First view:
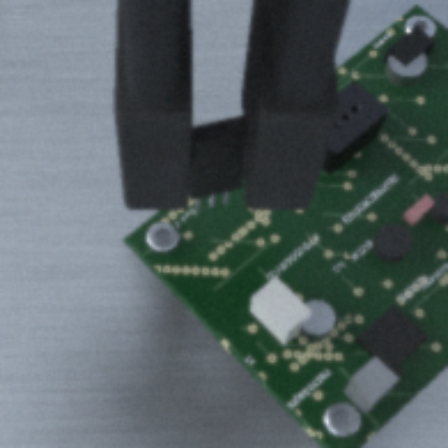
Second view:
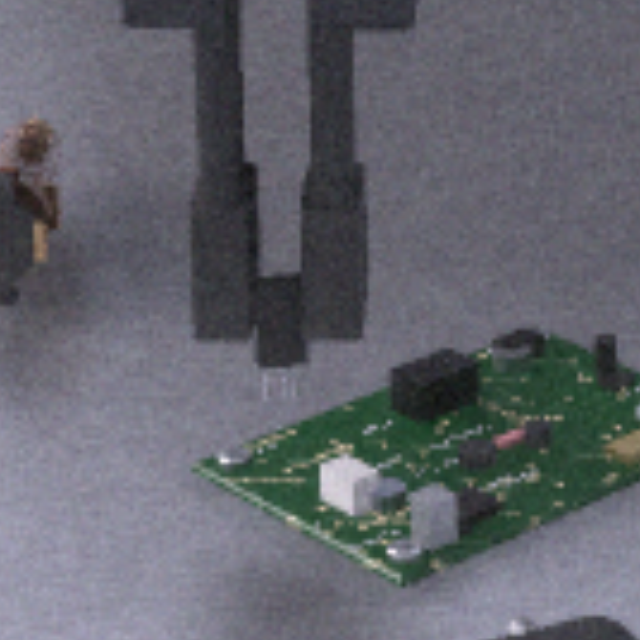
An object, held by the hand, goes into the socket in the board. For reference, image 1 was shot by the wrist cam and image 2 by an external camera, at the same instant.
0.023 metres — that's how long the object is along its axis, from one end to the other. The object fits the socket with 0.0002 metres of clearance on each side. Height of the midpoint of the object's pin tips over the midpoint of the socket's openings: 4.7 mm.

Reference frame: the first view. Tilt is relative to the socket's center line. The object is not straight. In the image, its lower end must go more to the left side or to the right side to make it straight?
right

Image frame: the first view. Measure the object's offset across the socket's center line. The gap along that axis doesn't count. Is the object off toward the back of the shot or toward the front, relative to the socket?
Toward the front

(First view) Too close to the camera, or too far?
Too close.

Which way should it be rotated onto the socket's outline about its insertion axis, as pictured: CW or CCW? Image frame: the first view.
CCW

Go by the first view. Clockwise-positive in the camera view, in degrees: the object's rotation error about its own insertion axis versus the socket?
26°

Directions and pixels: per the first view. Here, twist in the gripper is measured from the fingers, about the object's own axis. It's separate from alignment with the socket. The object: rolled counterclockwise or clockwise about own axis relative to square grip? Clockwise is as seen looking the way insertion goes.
Counterclockwise

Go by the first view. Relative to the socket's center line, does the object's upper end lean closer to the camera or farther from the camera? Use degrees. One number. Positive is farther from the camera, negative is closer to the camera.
1
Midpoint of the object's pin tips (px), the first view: (211, 205)
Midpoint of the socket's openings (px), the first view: (345, 116)
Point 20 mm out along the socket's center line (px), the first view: (365, 44)
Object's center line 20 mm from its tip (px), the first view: (217, 139)
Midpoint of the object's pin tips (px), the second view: (283, 397)
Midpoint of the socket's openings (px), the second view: (434, 366)
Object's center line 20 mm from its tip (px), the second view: (280, 292)
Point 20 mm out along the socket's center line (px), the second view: (429, 264)
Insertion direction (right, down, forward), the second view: [0.03, 0.93, 0.38]
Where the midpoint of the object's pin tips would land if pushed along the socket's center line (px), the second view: (284, 422)
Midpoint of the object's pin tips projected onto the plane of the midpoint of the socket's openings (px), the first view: (211, 218)

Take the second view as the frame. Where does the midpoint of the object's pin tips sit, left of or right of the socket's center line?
Left

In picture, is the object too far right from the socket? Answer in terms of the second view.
No
